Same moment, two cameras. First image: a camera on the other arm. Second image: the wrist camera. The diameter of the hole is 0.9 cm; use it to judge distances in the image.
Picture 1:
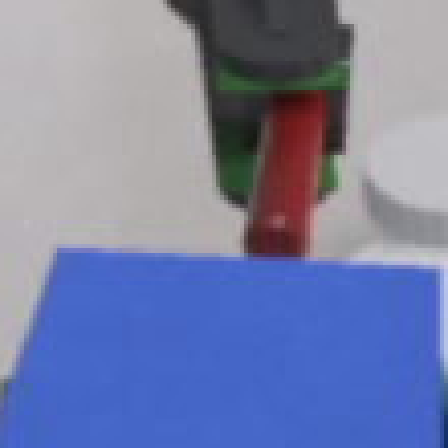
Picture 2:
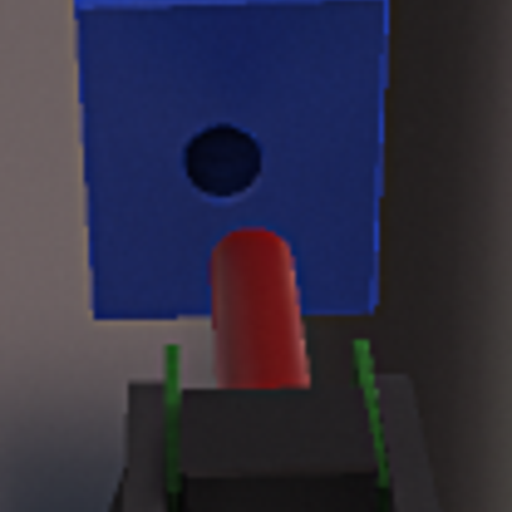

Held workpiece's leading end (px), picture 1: [274, 249]
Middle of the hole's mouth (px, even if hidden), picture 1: [248, 389]
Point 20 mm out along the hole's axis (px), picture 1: [263, 288]
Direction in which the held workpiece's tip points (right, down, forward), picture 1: [-0.16, 0.67, -0.73]
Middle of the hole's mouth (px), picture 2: [223, 164]
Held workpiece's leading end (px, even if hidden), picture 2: [250, 260]
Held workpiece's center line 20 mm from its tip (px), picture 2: [260, 359]
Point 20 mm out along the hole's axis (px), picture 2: [229, 242]
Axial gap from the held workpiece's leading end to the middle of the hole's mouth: 25.9 mm
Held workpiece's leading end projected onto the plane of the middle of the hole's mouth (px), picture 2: [240, 157]
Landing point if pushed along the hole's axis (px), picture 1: [256, 376]
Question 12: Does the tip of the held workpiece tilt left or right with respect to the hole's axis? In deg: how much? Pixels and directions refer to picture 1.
0 degrees
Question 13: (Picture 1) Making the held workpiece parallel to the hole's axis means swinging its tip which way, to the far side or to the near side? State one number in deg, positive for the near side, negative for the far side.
0
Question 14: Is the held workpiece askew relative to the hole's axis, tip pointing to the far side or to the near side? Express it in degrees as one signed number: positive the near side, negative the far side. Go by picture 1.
0
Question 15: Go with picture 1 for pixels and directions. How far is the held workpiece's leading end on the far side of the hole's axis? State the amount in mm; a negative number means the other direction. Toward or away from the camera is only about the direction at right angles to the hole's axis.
-2.1
